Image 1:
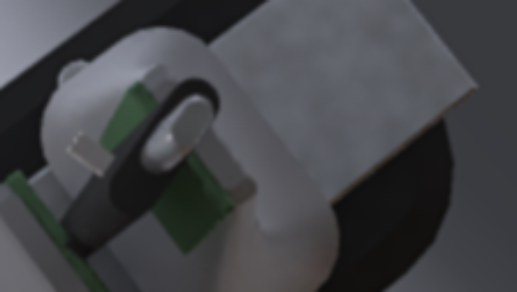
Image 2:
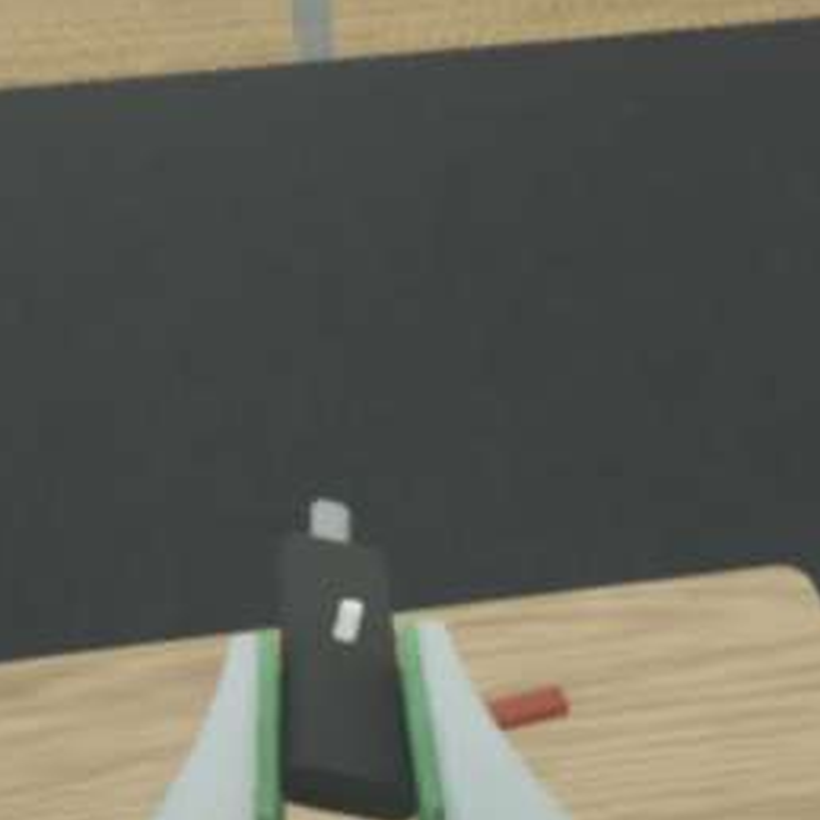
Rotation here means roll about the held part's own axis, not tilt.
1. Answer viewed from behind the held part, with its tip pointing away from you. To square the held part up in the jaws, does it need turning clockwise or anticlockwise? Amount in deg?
17.4° anticlockwise

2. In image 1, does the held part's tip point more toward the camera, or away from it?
Toward

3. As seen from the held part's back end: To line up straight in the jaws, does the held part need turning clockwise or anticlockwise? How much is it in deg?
17.4° anticlockwise

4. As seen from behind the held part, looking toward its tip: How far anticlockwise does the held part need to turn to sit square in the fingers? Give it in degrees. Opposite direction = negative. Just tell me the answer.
17.4

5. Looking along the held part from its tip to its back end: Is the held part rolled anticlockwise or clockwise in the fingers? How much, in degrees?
17.4° anticlockwise
